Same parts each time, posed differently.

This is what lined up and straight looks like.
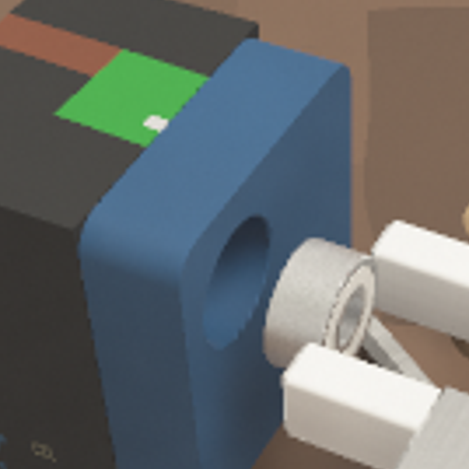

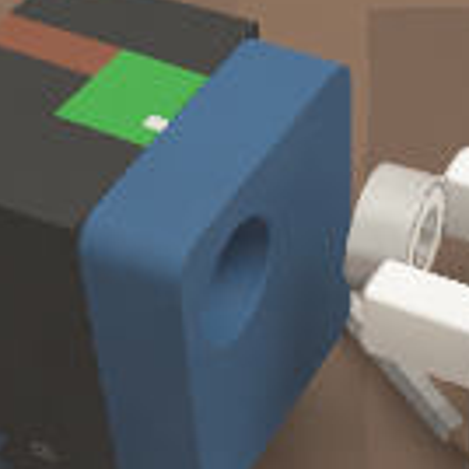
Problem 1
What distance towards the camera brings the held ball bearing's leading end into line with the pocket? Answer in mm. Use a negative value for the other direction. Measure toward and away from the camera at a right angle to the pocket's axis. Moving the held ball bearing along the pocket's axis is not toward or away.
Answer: 9.1
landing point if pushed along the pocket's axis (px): (286, 198)

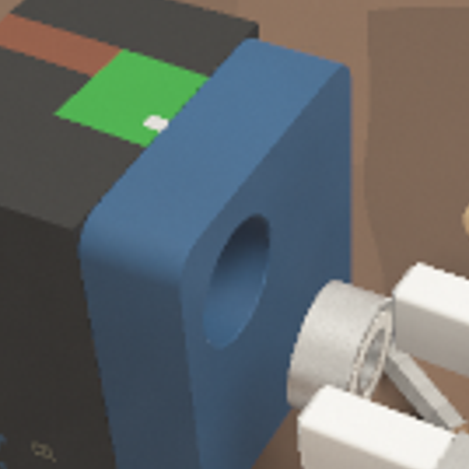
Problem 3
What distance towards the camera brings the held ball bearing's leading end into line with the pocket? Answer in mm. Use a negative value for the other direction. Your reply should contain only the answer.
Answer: 1.7
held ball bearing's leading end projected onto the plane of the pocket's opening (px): (231, 314)

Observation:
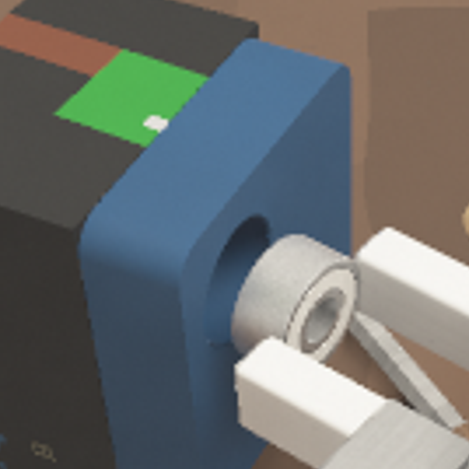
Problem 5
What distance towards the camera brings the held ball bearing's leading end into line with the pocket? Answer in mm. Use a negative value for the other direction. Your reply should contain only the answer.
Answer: 0.0
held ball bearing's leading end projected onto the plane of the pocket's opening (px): (238, 282)

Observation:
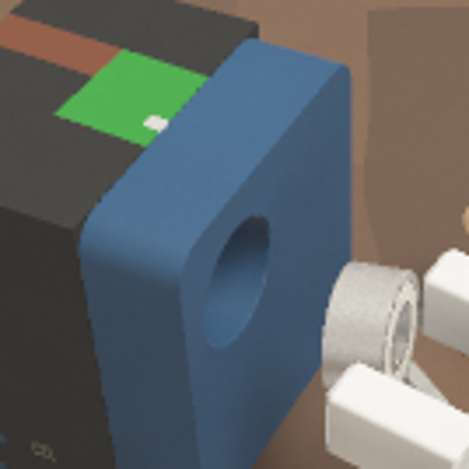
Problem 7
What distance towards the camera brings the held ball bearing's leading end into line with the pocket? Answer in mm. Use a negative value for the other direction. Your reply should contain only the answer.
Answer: 2.0
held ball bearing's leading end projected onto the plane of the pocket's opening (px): (239, 291)

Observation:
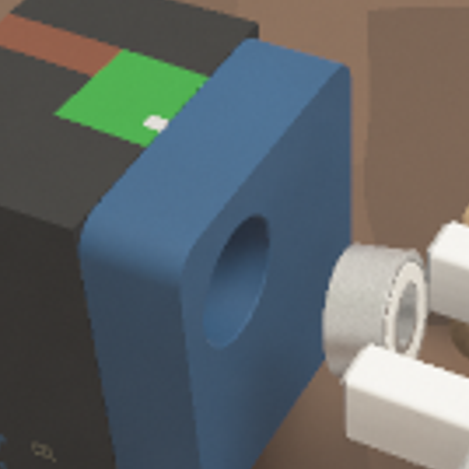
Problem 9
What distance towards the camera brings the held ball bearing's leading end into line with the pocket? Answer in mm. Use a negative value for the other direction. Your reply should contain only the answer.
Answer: 1.4
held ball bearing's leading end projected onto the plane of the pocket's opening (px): (244, 274)

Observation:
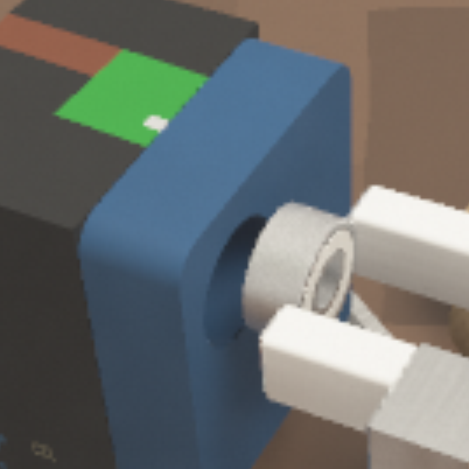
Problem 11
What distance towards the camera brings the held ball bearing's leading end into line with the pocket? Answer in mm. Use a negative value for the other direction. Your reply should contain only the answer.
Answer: -1.3
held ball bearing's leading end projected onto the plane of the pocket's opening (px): (244, 255)

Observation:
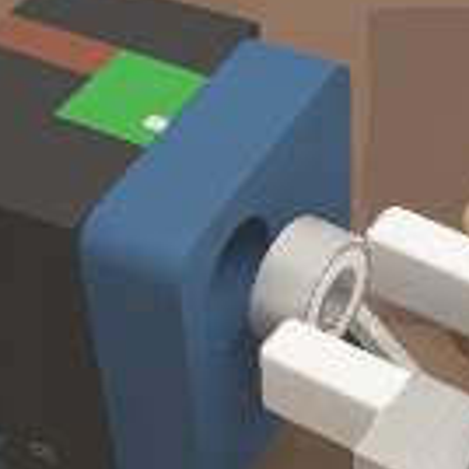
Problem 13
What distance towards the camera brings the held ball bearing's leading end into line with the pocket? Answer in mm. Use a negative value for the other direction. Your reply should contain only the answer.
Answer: 3.3
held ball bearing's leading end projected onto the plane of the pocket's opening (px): (251, 265)
